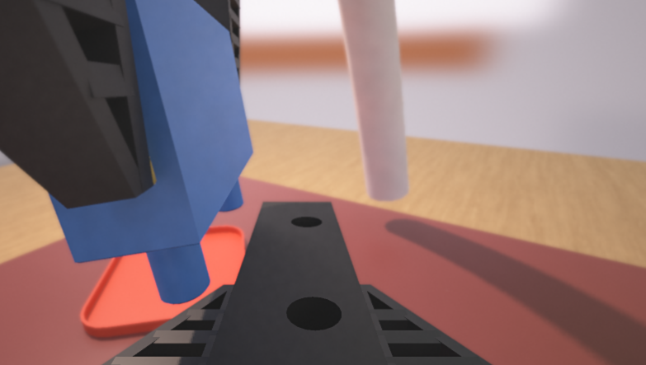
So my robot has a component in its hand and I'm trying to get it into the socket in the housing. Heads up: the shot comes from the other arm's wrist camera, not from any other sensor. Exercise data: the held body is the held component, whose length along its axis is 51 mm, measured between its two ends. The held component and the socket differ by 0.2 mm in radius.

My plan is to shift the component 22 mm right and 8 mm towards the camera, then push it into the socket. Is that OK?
No. Tilt the component's rear end 10 degrees right, pivoting on its leading end. Then make that move, and slide it straight in.
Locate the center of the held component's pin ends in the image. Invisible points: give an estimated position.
(213, 238)
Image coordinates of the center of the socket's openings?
(309, 254)
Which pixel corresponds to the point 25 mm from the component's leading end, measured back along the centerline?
(188, 137)
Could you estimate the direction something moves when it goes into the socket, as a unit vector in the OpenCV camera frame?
[0.00, 0.97, 0.23]
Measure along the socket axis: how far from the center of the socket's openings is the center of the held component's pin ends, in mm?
2 mm
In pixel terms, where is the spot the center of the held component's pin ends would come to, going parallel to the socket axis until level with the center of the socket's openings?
(214, 245)
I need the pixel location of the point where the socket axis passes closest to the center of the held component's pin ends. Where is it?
(309, 247)
